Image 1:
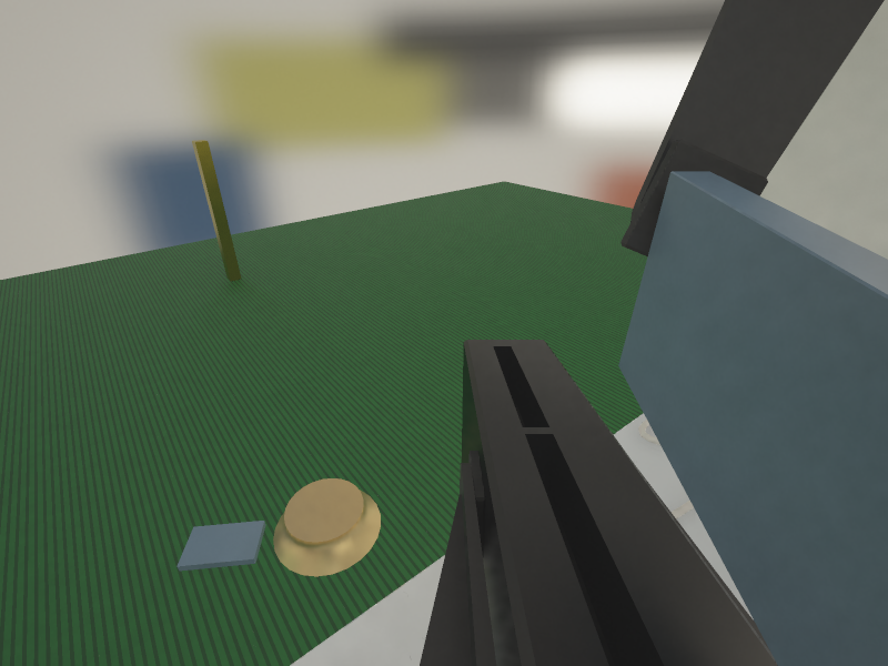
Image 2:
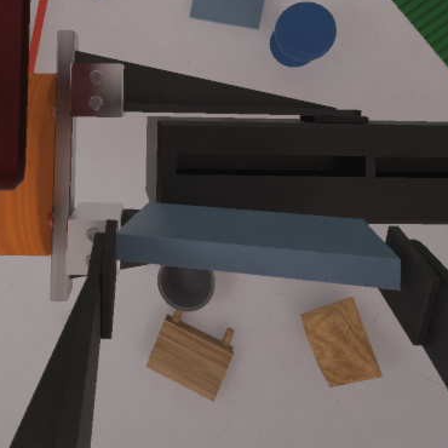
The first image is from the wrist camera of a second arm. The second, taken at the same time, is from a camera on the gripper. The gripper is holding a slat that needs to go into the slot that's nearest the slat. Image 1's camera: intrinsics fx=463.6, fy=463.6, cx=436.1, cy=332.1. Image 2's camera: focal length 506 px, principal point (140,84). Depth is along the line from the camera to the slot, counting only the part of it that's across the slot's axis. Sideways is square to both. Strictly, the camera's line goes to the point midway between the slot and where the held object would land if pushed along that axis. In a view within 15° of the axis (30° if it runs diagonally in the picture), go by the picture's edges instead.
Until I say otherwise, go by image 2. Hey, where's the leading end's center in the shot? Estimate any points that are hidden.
(250,220)
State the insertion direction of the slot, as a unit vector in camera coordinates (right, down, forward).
[-0.05, 0.04, 1.00]
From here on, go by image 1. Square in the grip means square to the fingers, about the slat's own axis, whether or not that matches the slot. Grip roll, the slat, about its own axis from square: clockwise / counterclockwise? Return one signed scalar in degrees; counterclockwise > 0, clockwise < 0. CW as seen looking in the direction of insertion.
-0.7
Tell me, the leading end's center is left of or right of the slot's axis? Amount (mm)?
Right, 17.1 mm
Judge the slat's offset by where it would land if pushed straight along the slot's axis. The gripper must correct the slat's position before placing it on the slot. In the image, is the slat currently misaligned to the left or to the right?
To the right
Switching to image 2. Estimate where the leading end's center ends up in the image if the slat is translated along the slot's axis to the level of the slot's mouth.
(239,211)
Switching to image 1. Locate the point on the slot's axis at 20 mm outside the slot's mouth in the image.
(587,414)
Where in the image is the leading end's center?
(706,492)
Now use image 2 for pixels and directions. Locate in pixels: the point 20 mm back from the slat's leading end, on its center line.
(249,239)
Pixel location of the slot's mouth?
(271,165)
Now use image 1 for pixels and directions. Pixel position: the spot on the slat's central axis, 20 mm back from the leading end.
(761,378)
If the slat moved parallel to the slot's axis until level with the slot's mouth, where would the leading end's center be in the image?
(691,568)
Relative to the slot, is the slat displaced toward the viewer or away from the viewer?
Toward the viewer
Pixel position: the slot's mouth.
(576,522)
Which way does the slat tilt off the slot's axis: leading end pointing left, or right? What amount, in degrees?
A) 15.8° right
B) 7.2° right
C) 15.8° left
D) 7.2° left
D
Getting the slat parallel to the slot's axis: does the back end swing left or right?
Left
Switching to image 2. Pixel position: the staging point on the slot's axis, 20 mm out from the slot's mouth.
(294,174)
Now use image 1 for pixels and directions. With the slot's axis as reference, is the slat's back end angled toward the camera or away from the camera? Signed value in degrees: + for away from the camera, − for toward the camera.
-13.4
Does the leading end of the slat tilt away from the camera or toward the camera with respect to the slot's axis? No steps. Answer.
Away
